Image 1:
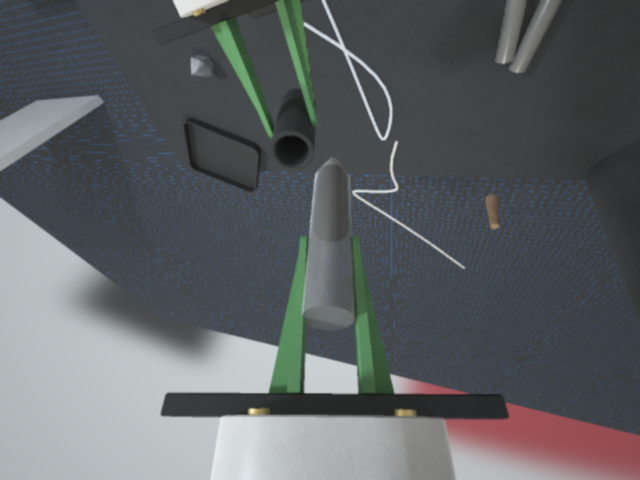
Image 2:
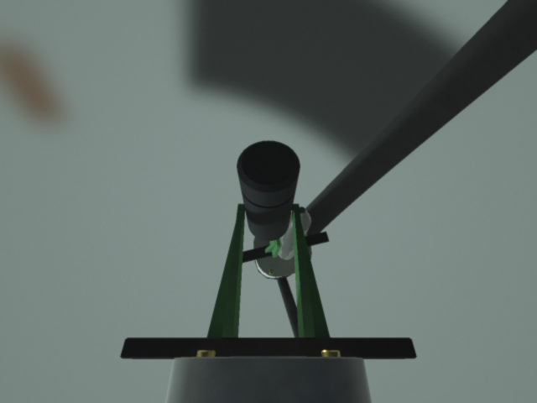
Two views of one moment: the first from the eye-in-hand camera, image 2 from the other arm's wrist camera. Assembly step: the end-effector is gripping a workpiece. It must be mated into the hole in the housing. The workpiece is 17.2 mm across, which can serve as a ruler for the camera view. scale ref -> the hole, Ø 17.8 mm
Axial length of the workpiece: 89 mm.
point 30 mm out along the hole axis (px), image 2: (268, 238)
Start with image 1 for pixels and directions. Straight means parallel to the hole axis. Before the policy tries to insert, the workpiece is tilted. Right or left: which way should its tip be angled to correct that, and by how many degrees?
Left, 2 degrees
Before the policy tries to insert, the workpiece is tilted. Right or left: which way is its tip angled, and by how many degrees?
Right, 2 degrees
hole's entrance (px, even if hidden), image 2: (268, 221)
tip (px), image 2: (301, 209)
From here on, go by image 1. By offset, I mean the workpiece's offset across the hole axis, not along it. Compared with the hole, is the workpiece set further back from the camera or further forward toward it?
Further back
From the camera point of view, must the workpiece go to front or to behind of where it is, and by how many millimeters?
To front, 1.6 mm
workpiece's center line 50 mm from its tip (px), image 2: (291, 236)
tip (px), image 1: (332, 161)
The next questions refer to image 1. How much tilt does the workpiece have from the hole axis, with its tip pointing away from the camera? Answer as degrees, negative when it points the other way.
-1
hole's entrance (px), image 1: (292, 151)
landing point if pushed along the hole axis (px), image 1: (332, 157)
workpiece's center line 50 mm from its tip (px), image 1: (330, 230)
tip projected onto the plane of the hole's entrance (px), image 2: (302, 207)
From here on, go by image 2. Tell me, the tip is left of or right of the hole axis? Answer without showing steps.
right
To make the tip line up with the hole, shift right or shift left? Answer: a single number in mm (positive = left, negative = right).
+18.1
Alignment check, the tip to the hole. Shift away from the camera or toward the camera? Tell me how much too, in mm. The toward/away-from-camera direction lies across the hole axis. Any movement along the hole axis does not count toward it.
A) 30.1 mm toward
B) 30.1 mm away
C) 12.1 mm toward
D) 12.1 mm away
C
